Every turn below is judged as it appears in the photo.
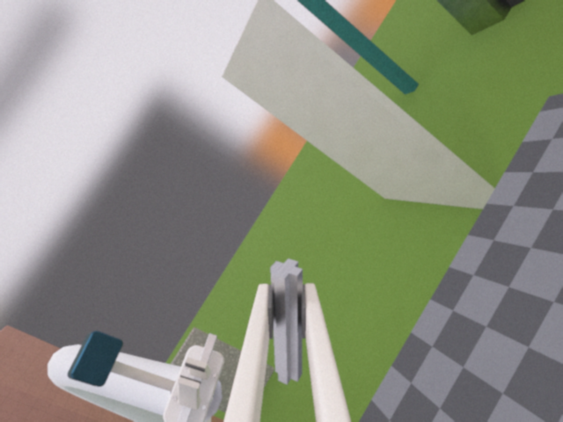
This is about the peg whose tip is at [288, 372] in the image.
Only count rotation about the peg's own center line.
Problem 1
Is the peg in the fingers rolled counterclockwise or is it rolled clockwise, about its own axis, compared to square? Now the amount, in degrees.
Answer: clockwise, 28°

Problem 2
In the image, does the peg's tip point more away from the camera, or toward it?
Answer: away
